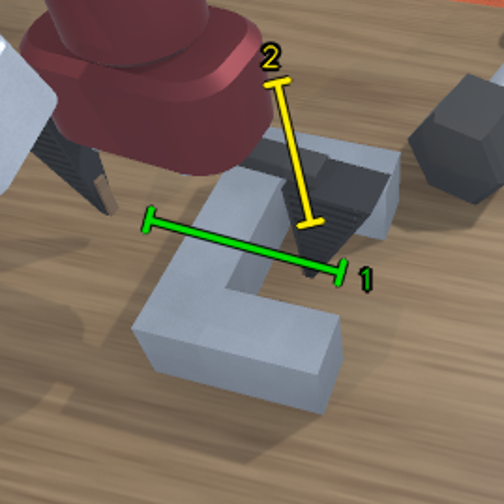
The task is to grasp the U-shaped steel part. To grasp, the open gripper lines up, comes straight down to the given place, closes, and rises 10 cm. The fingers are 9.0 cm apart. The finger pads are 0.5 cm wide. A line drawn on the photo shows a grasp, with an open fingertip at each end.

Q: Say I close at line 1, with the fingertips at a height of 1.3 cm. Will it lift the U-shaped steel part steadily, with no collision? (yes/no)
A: yes
